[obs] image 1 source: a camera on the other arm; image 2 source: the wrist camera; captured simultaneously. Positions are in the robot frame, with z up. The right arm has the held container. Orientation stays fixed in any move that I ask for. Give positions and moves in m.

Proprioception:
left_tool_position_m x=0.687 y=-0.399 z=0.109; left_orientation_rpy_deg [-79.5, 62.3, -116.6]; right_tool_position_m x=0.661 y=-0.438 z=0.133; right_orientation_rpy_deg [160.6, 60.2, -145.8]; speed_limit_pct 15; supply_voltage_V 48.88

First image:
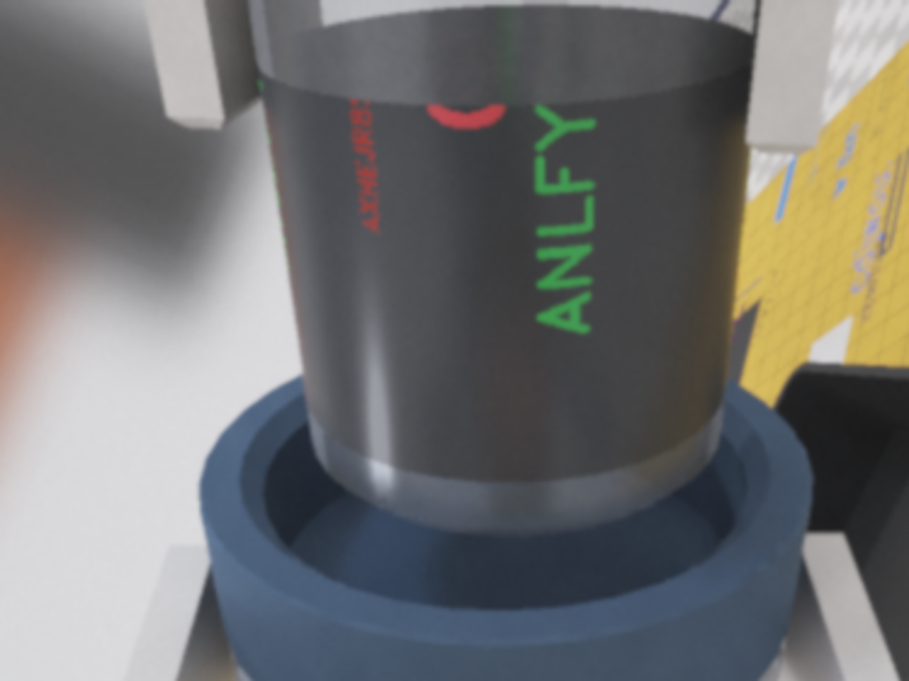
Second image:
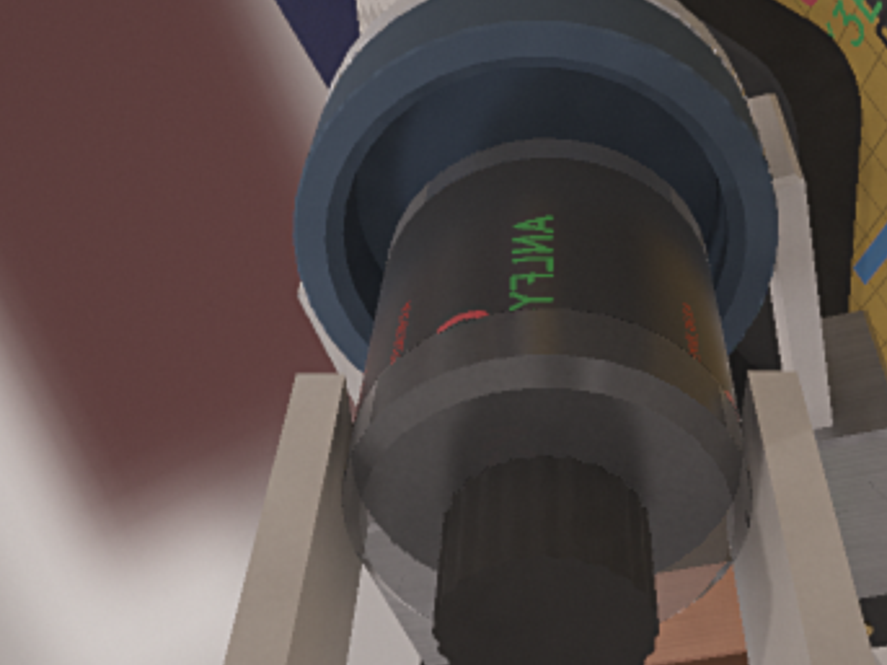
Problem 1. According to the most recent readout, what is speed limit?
15%
